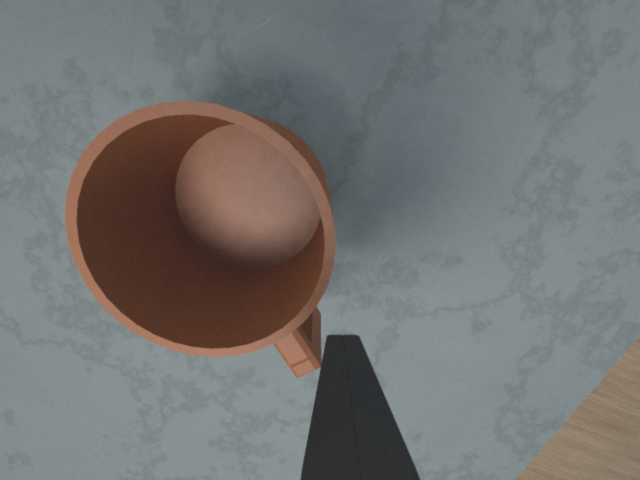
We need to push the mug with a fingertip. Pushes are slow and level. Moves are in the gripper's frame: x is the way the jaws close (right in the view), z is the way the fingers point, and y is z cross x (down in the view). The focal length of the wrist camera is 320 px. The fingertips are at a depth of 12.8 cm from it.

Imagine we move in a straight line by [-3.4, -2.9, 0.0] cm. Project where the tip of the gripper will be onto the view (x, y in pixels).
[254, 272]

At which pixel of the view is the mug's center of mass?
[243, 223]

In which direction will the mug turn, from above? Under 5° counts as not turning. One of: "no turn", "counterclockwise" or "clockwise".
no turn

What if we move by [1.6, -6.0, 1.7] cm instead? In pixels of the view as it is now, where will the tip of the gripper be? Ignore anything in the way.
[384, 183]

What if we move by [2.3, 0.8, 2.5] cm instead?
[385, 322]

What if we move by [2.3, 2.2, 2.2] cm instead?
[385, 350]

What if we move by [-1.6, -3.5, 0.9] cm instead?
[303, 247]

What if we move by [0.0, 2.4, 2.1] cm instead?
[337, 355]

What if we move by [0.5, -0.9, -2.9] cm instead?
[365, 373]

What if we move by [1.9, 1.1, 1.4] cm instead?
[380, 341]

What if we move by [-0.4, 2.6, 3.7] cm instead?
[328, 338]
